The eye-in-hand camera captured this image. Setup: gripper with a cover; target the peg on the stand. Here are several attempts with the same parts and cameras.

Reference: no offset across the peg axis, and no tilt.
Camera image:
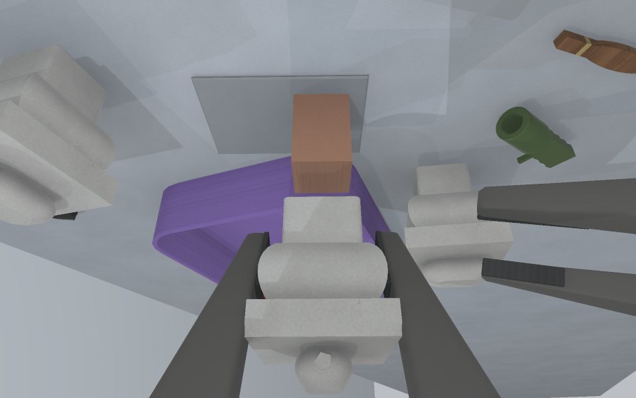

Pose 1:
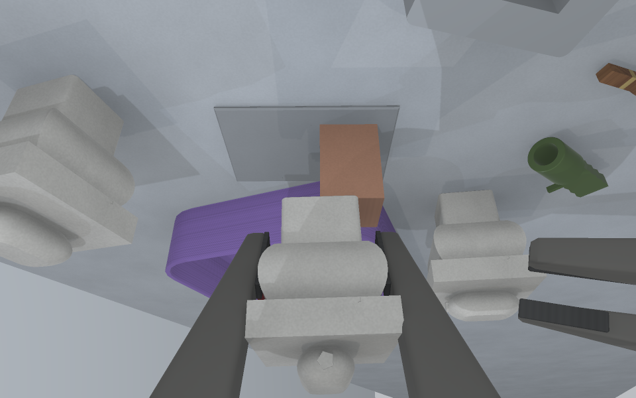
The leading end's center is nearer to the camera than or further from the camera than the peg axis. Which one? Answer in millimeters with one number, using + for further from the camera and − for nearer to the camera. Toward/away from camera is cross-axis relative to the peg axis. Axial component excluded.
-1.0

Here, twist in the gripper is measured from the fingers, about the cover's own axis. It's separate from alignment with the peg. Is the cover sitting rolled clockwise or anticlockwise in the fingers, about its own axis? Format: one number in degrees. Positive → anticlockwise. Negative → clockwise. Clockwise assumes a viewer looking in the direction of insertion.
0

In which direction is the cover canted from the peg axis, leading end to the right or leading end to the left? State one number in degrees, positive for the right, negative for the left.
-1

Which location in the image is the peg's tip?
(350,213)

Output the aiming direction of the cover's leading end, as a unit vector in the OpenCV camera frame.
[-0.03, -0.86, 0.51]

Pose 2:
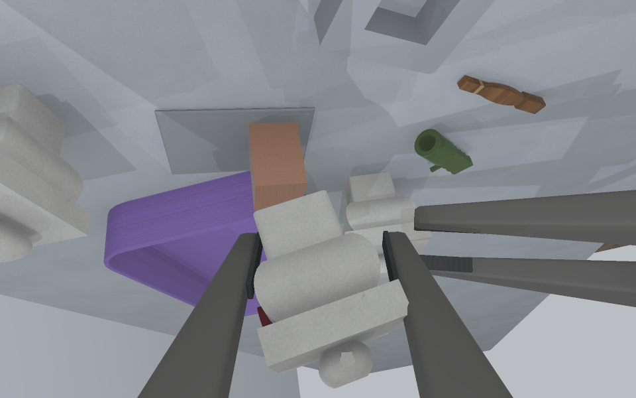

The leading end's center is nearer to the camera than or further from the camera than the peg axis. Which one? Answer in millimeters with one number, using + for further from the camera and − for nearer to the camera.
-29.6

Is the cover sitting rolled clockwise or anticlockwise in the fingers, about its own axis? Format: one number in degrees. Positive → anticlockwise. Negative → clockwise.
-1

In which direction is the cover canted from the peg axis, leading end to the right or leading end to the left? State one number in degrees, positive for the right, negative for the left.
-10

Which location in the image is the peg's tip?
(279,197)

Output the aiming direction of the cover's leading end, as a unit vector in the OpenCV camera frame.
[-0.33, -0.86, 0.40]

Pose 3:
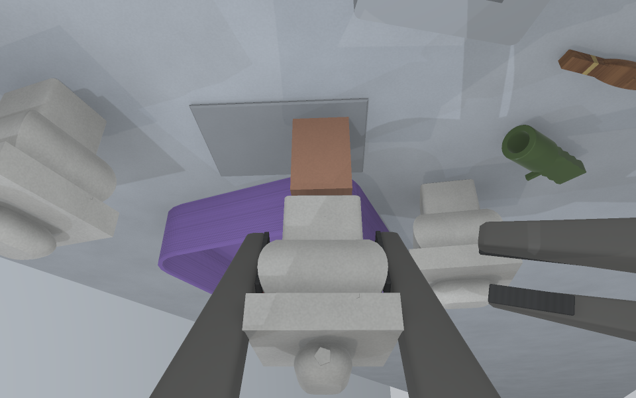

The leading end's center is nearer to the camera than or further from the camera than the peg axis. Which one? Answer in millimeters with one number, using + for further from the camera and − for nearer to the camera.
-2.7

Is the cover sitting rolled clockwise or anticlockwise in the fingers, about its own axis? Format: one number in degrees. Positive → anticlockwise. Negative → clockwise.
0

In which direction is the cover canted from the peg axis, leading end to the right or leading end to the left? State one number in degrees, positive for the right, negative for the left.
0

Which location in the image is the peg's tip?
(322,204)

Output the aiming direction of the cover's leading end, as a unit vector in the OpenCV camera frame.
[0.00, -0.84, 0.54]

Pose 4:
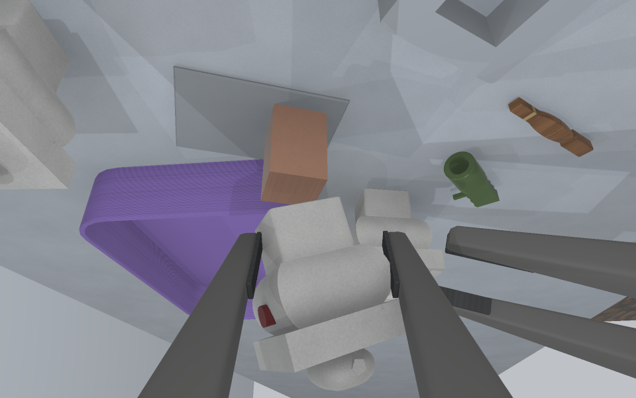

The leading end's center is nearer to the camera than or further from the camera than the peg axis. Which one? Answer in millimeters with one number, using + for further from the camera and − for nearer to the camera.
-8.5

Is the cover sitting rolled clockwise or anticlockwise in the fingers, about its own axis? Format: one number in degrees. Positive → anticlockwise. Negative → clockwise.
-20

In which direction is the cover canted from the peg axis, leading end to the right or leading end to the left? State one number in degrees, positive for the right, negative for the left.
-17

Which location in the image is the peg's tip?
(292,190)

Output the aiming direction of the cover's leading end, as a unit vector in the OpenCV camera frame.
[-0.28, -0.92, 0.26]

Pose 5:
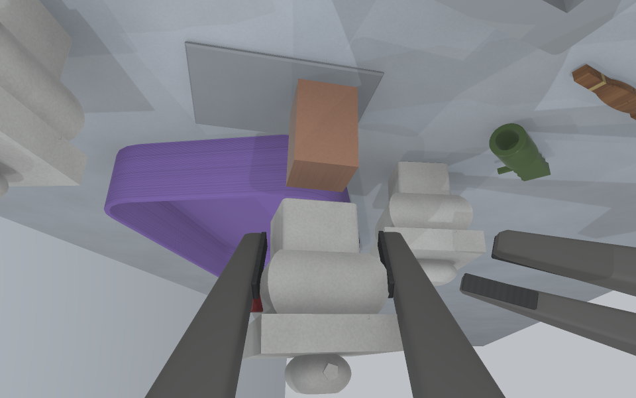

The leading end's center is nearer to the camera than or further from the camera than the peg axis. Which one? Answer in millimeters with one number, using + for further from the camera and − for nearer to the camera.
6.8

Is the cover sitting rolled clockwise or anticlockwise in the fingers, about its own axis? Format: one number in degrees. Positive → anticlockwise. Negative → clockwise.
-17

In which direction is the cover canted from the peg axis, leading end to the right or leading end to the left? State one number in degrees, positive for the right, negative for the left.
-3

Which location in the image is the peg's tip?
(320,177)

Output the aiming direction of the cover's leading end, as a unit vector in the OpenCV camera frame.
[-0.03, -0.93, 0.38]

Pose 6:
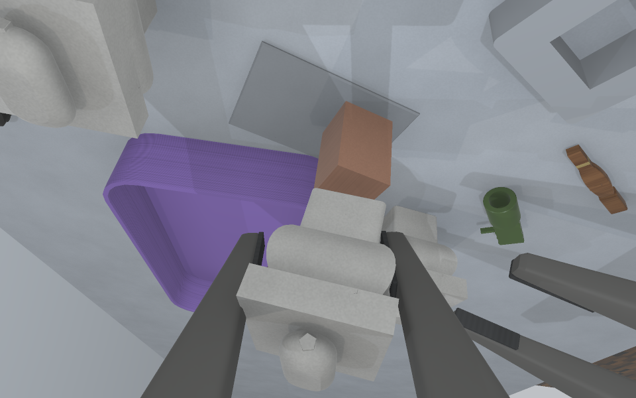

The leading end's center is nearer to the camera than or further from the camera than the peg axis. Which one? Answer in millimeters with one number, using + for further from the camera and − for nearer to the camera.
-1.9

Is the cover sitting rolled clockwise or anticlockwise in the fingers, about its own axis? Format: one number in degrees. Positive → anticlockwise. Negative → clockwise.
-1

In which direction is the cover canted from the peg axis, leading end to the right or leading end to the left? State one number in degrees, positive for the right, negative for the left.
7

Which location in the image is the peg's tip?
(350,189)

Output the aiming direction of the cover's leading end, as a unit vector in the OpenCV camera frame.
[0.25, -0.77, 0.58]

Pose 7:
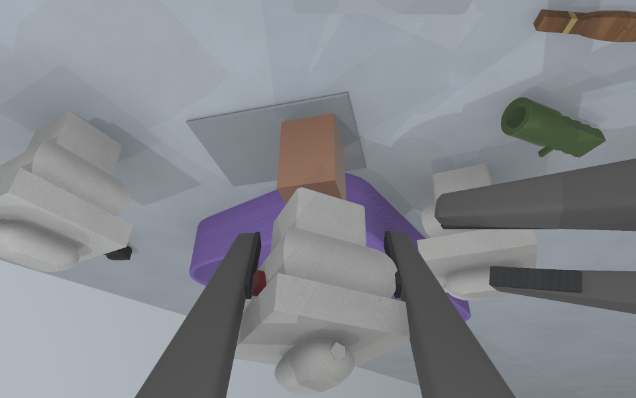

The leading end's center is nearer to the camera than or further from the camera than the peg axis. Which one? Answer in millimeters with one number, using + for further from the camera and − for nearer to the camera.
-4.0

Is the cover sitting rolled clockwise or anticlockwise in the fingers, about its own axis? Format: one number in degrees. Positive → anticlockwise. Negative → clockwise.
-26

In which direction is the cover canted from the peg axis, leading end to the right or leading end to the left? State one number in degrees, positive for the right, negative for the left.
1

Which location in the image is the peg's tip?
(313,200)

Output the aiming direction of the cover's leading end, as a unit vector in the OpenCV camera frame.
[0.03, -0.80, 0.59]
